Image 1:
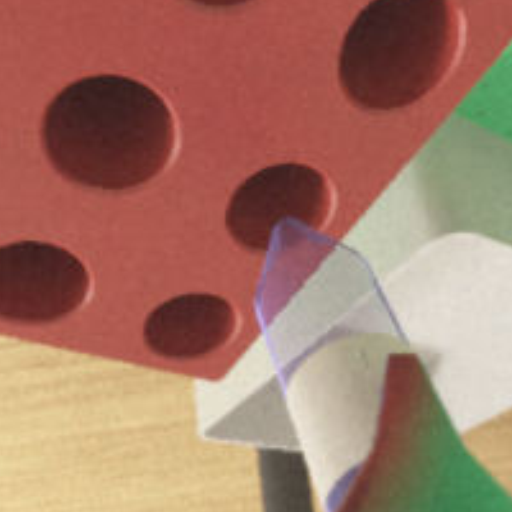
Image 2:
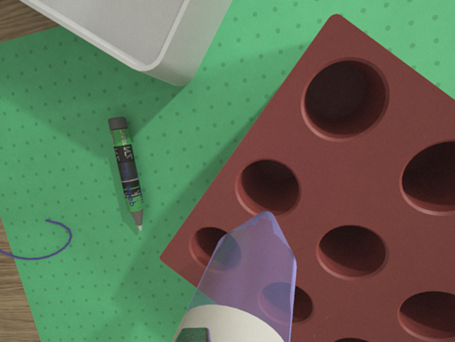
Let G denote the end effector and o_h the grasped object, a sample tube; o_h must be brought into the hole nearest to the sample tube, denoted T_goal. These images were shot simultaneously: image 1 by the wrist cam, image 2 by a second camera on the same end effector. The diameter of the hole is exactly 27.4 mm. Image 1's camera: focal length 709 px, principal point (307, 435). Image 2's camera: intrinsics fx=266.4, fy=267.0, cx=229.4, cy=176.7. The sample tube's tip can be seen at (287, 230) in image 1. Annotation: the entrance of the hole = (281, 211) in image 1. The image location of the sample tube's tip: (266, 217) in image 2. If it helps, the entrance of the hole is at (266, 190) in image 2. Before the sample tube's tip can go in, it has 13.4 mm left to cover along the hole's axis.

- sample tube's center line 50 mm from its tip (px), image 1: (351, 379)
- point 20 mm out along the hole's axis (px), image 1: (302, 266)
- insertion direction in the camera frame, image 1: [-0.27, -0.82, 0.51]
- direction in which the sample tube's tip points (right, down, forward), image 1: [-0.27, -0.76, 0.59]
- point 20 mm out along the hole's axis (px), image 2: (257, 212)
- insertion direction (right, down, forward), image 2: [0.29, -0.37, 0.88]
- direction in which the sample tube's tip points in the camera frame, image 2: [0.28, -0.46, 0.84]
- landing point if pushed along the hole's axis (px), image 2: (271, 202)
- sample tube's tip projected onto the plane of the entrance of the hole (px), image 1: (273, 193)
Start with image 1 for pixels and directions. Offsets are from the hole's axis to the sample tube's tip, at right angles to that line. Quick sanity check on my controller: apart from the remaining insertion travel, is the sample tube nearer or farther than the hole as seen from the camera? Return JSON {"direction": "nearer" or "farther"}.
{"direction": "nearer"}
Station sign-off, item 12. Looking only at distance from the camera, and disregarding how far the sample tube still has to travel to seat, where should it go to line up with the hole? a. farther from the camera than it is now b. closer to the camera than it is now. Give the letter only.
a
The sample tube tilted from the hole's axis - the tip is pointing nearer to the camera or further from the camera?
further
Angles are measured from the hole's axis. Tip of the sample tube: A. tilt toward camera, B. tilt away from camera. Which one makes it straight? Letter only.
A
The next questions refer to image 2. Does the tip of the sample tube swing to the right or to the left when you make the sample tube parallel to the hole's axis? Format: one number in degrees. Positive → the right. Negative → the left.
2
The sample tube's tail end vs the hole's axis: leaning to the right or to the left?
right
